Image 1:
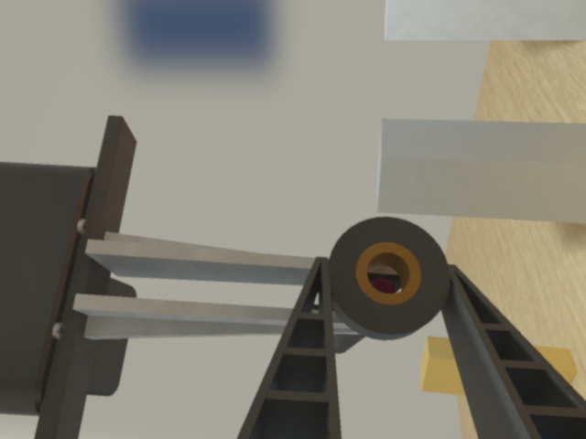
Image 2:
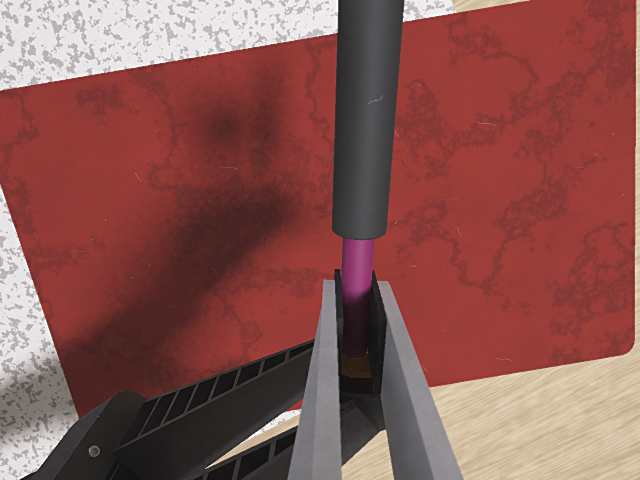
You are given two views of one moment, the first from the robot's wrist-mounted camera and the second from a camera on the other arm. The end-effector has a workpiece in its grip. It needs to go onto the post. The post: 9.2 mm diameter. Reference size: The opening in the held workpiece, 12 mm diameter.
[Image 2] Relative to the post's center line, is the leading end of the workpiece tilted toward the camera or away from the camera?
away
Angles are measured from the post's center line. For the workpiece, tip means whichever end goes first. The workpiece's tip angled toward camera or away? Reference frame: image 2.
away
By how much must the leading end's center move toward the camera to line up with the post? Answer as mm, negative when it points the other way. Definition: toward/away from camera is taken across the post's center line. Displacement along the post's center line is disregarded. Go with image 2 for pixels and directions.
-0.5
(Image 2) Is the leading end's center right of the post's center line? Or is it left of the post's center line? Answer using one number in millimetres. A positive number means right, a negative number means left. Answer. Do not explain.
1.9
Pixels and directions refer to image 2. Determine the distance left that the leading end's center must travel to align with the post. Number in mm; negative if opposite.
1.9
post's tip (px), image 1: (381, 292)
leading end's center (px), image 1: (381, 283)
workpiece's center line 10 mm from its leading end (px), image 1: (386, 275)
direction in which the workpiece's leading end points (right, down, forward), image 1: [0.04, 0.37, 0.93]
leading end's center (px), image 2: (357, 361)
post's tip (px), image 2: (352, 350)
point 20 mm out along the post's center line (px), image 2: (349, 400)
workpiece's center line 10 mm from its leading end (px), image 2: (356, 387)
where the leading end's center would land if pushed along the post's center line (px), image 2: (358, 352)
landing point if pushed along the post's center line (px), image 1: (379, 286)
